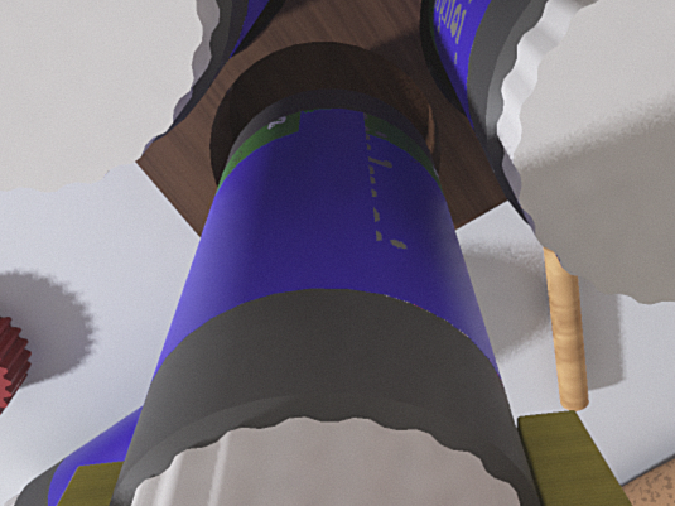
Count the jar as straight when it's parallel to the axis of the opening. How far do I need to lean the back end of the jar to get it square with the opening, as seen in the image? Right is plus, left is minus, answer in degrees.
-2°
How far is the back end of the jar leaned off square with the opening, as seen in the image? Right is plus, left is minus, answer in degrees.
2°
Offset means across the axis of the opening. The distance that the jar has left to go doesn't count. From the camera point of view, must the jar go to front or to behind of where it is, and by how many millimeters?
To front, 4.3 mm
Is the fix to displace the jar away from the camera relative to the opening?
No
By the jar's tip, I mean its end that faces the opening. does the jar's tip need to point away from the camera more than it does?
yes
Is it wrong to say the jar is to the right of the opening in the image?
No
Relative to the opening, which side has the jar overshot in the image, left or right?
Right
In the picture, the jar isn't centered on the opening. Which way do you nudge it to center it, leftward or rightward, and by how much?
Leftward, 2.2 mm
